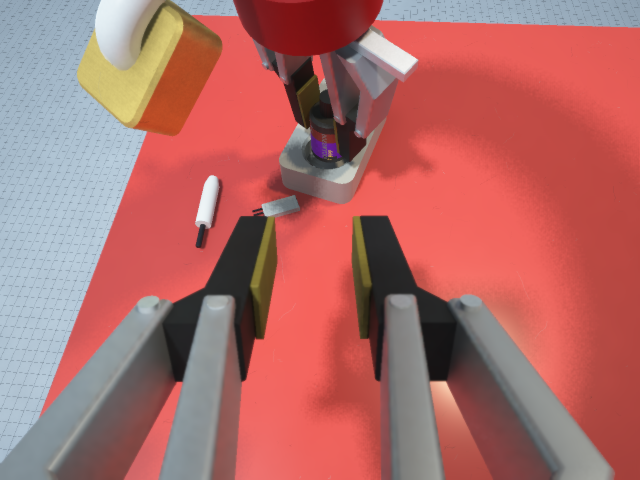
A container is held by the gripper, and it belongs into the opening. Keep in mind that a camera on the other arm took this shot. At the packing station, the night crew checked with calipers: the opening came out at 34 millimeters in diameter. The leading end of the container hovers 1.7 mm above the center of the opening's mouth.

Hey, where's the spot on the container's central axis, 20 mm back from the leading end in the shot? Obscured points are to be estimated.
(330, 129)

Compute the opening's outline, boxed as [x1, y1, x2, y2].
[304, 131, 351, 167]

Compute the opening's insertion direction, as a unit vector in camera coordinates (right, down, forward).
[0.03, 0.50, 0.87]

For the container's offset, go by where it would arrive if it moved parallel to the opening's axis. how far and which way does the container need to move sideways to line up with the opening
1.7 mm left

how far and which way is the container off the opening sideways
1.7 mm right

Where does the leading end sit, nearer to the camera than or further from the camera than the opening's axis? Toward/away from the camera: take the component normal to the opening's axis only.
Nearer

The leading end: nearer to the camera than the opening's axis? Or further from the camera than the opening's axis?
Nearer

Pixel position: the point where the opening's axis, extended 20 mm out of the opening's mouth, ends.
(327, 128)

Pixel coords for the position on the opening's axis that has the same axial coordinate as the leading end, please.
(328, 147)

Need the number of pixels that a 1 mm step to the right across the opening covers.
1.4

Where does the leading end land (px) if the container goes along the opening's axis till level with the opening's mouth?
(330, 151)

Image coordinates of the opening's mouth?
(328, 148)

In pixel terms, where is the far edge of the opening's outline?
(327, 131)

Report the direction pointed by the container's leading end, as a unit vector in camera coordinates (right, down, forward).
[0.02, 0.50, 0.86]

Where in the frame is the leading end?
(330, 149)
